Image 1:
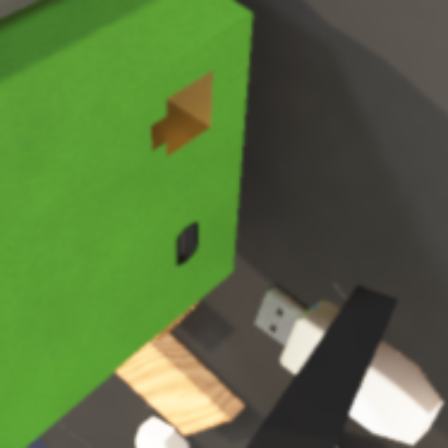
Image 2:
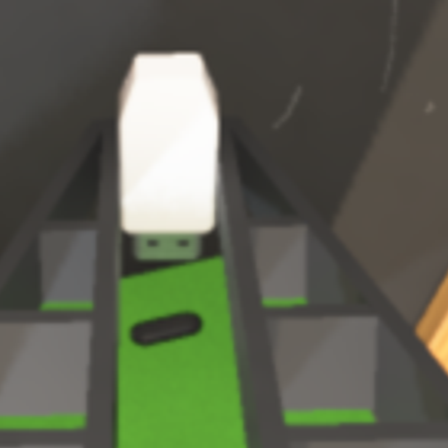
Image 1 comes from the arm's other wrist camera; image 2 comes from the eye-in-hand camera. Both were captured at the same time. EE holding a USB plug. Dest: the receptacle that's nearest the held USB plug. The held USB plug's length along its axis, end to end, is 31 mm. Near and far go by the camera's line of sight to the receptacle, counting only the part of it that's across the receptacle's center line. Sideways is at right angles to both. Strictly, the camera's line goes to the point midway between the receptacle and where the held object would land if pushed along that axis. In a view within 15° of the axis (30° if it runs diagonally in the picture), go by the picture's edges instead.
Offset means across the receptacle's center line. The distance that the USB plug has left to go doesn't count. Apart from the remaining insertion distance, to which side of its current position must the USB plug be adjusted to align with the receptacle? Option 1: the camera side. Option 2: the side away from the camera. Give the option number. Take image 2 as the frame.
2
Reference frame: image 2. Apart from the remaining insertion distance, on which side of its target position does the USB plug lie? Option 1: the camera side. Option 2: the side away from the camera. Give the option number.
1
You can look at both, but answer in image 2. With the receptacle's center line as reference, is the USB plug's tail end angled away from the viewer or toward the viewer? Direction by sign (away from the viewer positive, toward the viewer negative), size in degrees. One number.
-3
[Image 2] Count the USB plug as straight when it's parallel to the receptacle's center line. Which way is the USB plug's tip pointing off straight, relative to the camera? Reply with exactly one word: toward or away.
away
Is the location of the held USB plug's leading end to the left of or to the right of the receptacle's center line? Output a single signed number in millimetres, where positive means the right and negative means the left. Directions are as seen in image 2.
0
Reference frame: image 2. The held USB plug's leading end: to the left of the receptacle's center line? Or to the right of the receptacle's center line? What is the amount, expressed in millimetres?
0 mm
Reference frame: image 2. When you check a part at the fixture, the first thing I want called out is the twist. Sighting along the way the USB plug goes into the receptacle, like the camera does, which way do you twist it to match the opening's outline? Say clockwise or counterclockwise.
counterclockwise
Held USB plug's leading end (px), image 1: (265, 303)
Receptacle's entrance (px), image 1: (187, 244)
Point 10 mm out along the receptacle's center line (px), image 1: (241, 279)
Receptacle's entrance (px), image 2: (166, 328)
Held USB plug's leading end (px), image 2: (166, 252)
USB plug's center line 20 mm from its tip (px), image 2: (167, 137)
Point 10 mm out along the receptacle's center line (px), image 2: (165, 276)
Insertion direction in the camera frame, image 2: [0.02, 0.83, 0.55]
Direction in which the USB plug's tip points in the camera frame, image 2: [0.01, 0.80, 0.60]
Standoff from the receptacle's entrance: 16 mm
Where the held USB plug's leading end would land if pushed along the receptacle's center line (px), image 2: (167, 335)
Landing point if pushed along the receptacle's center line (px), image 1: (181, 248)
